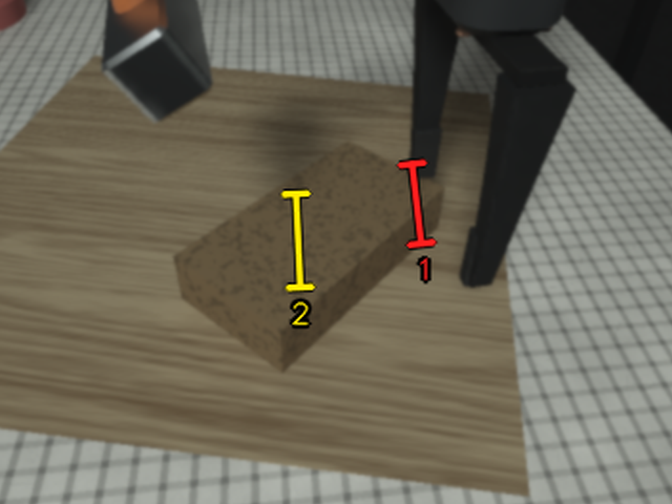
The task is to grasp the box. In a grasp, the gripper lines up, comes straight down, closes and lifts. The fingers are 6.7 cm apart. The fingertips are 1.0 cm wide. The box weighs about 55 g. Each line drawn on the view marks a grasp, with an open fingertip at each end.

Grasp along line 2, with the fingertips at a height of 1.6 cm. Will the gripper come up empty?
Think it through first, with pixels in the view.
Open fingertips: [295, 193] and [300, 287]
Way in: a finger hits the box at [314, 279].
Answer: Yes.
